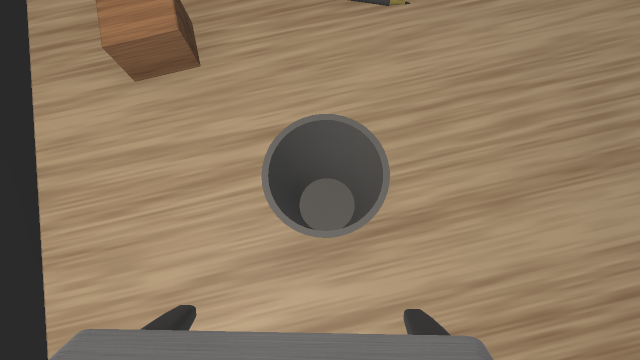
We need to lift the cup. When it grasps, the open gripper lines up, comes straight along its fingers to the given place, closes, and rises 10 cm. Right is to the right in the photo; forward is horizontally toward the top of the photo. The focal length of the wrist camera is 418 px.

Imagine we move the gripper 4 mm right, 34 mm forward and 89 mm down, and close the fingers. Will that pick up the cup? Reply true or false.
false

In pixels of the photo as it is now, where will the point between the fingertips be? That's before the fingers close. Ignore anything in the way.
(319, 237)

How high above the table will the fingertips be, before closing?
73 mm

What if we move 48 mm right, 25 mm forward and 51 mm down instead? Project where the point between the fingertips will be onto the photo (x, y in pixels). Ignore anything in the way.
(415, 249)

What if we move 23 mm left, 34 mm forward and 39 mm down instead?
(252, 224)

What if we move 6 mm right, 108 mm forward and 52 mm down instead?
(321, 81)
